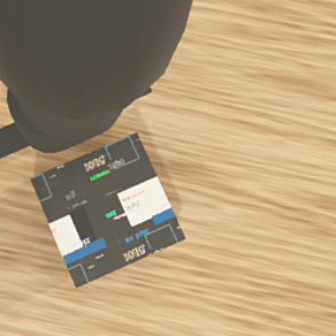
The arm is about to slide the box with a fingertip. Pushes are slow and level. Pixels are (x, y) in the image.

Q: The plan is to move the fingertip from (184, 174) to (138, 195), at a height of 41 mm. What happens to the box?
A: It slides along with almost no turn.
